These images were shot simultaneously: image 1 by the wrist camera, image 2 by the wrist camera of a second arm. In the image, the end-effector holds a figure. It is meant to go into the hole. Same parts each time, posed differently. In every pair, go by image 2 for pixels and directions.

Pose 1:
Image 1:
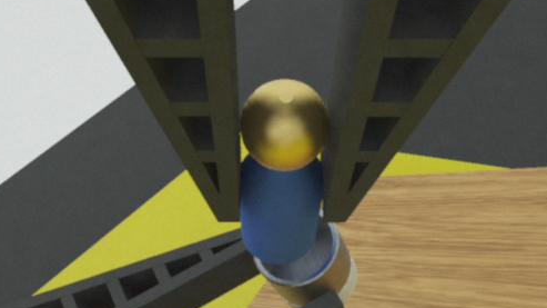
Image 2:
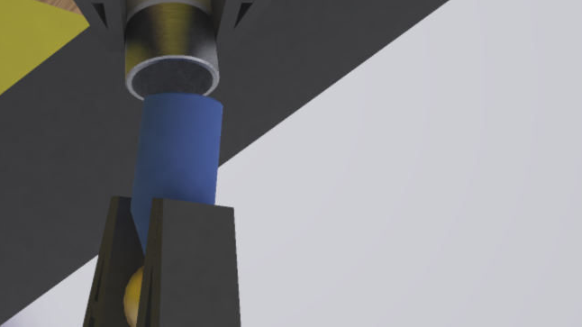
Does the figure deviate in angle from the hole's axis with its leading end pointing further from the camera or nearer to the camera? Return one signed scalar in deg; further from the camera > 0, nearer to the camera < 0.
-16.3

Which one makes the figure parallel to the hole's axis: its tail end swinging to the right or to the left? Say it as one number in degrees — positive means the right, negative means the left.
9.2

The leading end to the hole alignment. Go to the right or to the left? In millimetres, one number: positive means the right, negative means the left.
-2

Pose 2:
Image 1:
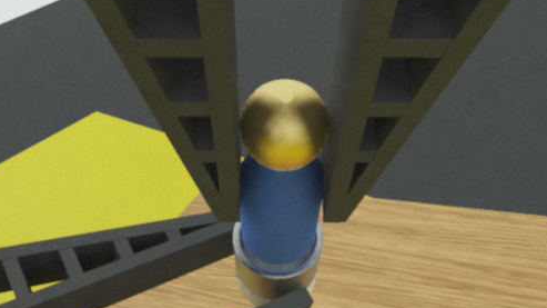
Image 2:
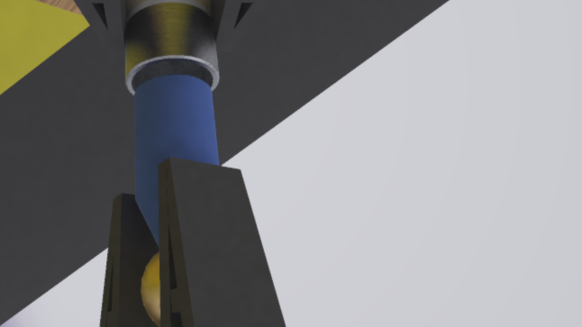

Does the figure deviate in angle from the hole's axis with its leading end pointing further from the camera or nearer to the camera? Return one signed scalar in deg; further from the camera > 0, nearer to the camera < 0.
0.0

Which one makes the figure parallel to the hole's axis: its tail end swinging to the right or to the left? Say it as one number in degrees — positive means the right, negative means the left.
0.0

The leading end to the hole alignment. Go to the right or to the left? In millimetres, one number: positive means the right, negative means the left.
0
